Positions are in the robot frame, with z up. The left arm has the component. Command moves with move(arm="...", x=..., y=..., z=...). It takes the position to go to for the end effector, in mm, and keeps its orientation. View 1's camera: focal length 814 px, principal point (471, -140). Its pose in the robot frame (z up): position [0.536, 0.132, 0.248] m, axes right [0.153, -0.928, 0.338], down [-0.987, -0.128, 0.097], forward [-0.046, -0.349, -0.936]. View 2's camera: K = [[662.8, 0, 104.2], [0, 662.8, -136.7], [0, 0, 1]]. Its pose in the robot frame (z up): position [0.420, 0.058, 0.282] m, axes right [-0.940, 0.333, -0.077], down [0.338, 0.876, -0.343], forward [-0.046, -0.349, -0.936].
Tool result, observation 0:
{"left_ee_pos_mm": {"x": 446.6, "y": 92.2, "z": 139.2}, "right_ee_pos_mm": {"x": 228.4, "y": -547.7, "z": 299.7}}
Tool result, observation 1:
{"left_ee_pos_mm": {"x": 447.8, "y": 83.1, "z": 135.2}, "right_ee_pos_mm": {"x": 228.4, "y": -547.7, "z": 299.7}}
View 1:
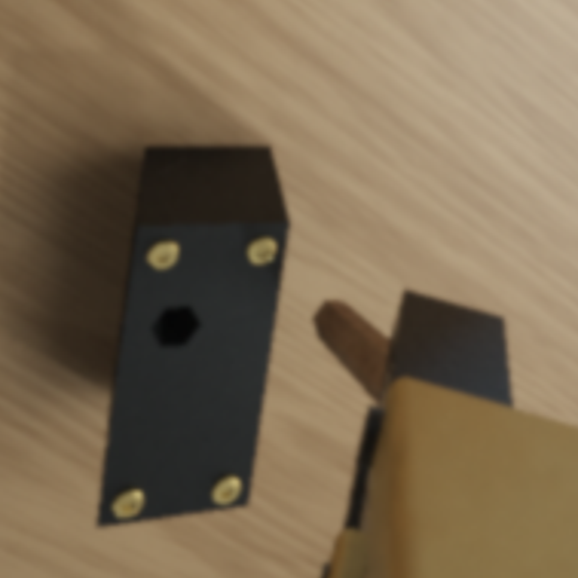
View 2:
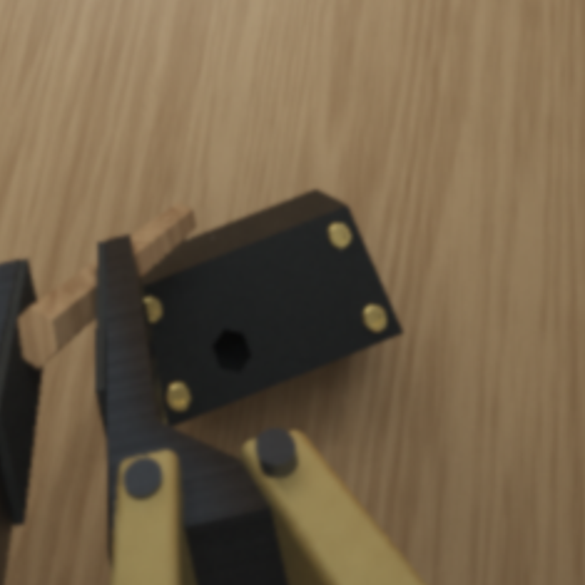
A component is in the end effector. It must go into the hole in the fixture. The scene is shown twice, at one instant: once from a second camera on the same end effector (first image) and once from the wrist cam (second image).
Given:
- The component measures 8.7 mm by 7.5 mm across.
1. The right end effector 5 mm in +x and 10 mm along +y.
move(arm="right", x=233.4, y=-537.7, z=299.7)
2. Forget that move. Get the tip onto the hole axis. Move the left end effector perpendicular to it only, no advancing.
move(arm="left", x=446.8, y=114.8, z=135.2)
